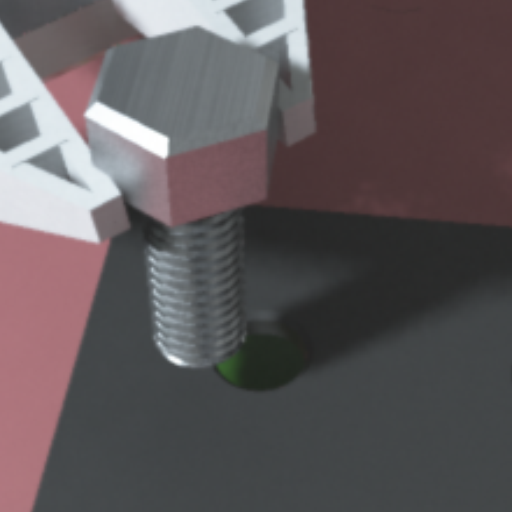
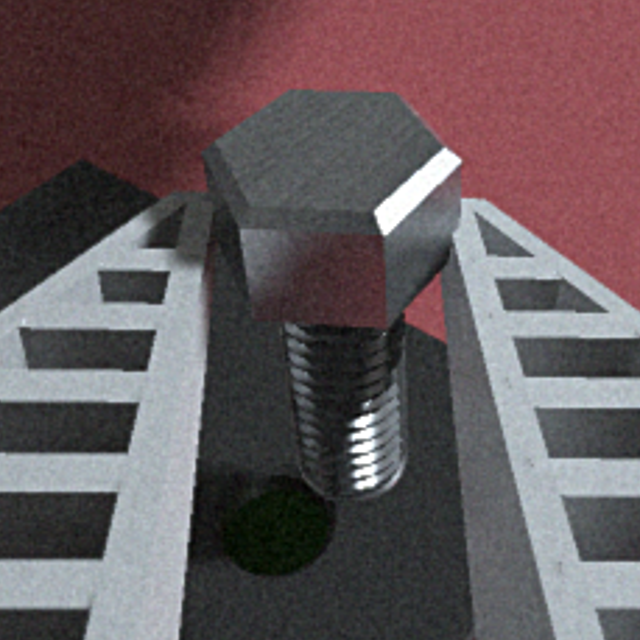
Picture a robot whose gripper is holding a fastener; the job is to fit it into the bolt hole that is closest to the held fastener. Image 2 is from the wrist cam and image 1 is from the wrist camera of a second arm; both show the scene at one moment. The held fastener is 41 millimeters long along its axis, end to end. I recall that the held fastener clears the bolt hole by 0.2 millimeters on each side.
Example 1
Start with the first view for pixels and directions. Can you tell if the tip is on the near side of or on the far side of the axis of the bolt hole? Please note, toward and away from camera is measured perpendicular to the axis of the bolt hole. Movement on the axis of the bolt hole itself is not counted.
Near side
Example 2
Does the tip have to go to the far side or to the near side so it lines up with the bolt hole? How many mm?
Far side, 5.0 mm
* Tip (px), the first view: (200, 334)
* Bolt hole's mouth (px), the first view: (261, 349)
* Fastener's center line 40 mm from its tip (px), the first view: (183, 86)
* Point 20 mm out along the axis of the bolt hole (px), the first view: (259, 247)
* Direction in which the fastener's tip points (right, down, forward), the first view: [0.01, 0.68, 0.74]
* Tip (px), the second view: (352, 456)
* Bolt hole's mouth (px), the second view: (273, 518)
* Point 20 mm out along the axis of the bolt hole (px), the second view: (254, 403)
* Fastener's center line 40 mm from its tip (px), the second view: (328, 154)
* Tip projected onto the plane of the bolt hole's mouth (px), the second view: (356, 509)
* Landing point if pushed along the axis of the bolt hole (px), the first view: (203, 381)
